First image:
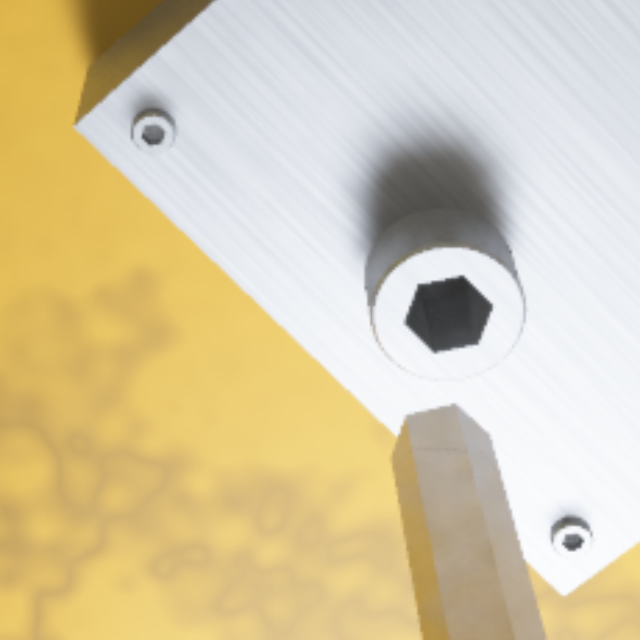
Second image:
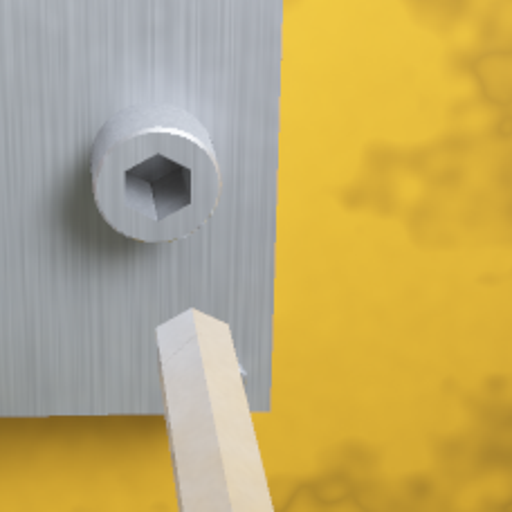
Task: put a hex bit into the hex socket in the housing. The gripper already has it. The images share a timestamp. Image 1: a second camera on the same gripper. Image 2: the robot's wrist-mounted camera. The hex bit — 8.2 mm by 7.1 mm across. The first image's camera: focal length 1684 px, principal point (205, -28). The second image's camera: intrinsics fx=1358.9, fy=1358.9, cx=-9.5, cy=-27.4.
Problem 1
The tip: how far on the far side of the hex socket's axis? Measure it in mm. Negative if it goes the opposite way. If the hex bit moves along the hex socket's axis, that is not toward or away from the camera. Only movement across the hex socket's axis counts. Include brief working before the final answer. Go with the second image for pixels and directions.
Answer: The second image: tip at (192, 341), hex socket at (157, 187)
The first image: tip at (439, 442), hex socket at (448, 314)
Let g be the gap along the axis, d the offset away from the second image's camera, and s the offset to the right in the second image
s ≈ 0.2 mm
In the second image it looks 15.4 mm out along the axis: 0.46 g + 0.89 d = 15.4
In the first image it looks 9.7 mm out along the axis: 0.5 g - 0.66 d + 0.56 s = 9.7
Solving: g = 25.0 mm, d = 4.4 mm
So: 4.4
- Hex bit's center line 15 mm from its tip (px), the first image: (466, 562)
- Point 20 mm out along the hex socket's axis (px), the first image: (476, 434)
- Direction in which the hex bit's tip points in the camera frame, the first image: [0.00, -0.31, 0.95]
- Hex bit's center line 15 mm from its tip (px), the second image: (210, 435)
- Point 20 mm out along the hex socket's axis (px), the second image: (176, 277)
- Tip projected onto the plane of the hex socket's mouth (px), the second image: (166, 220)
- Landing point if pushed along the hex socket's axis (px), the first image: (410, 291)
